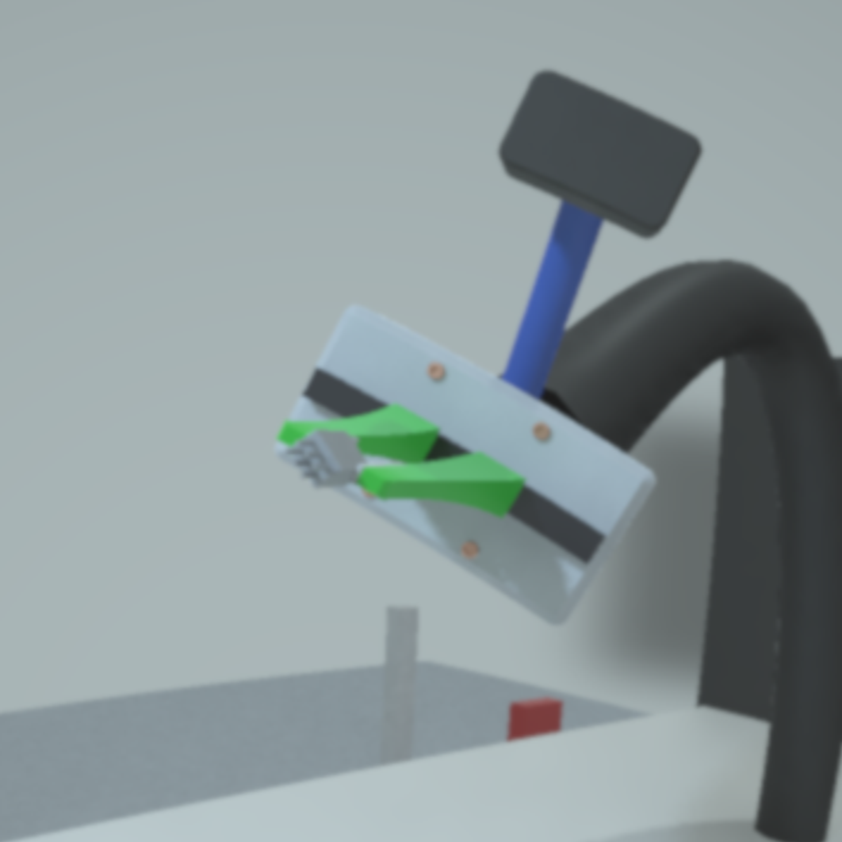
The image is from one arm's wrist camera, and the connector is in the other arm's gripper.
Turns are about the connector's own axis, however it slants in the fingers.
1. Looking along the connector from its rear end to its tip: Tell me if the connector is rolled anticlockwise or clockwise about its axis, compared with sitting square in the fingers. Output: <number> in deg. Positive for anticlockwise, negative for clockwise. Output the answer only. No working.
28
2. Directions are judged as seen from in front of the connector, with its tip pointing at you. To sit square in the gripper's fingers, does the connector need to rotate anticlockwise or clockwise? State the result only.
Anticlockwise
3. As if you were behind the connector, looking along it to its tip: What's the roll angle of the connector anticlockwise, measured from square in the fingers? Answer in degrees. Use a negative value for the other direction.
28
